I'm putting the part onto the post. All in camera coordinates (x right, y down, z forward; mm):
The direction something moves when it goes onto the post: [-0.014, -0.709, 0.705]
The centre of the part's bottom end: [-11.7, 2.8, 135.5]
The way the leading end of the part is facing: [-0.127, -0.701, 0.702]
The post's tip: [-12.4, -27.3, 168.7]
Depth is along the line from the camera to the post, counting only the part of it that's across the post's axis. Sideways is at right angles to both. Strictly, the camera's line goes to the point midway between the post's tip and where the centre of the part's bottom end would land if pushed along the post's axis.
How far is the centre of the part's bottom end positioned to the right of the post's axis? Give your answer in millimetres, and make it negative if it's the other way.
-0.2

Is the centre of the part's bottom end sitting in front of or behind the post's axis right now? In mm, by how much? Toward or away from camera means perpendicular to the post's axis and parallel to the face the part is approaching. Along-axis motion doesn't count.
2.4 mm in front

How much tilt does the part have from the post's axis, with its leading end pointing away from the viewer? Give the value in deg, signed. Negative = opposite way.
0.9

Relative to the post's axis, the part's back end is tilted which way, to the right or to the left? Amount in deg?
6.4° right
